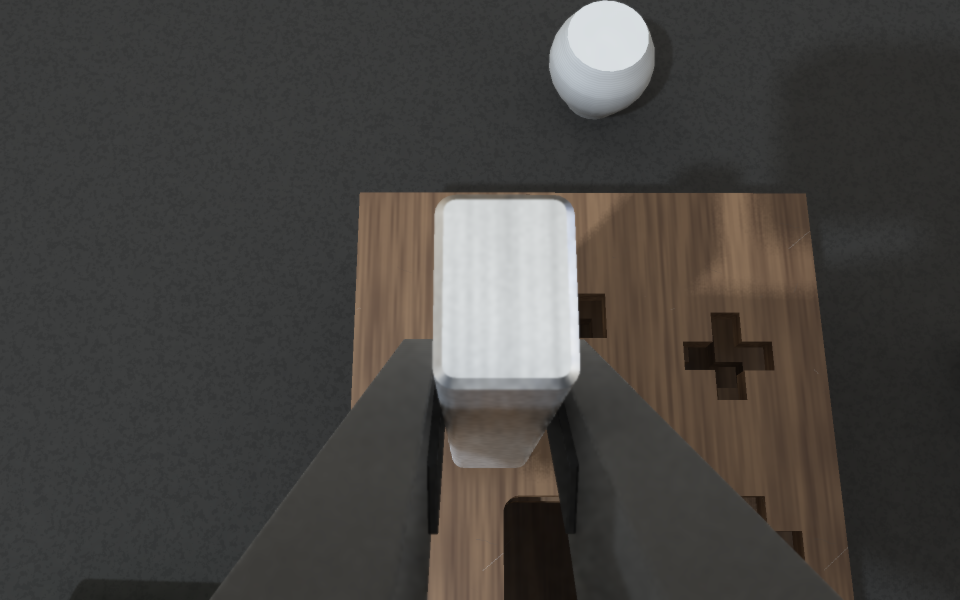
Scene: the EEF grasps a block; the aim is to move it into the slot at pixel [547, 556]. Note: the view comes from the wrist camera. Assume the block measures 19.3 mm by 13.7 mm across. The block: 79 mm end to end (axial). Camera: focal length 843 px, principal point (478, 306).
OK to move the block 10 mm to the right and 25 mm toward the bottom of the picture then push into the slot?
Yes. It's already straight, so go ahead.
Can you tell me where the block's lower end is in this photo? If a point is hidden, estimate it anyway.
(489, 414)
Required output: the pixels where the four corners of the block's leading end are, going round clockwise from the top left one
(457, 368), (521, 368), (522, 463), (457, 463)
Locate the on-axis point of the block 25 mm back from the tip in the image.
(492, 390)
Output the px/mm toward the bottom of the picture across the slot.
5.8
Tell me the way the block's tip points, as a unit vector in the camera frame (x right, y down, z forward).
[-0.01, 0.28, 0.96]
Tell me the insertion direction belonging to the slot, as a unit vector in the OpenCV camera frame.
[-0.01, 0.28, 0.96]
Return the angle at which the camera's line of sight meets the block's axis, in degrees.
9°
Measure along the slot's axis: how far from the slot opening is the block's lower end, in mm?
Can't tell exactly when looking along the axis: roughly 0 to 8 mm. A look from the side would settle it.
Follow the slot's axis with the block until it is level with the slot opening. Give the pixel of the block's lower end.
(489, 418)
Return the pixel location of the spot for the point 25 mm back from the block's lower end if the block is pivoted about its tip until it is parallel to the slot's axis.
(493, 389)
